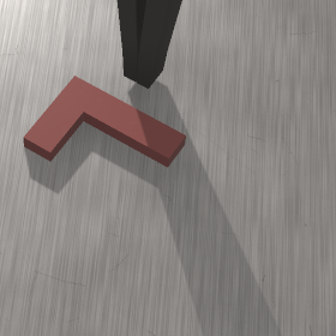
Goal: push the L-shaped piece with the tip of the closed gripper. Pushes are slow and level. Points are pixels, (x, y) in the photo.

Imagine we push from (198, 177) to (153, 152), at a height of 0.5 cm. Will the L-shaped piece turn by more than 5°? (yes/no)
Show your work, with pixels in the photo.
In the photo, it goes mostly left.
The center of mass is at (100, 123).
The push's line passes through the center of mass.
Pushing left, through the center of mass, slides it with almost no turn.
Answer: no
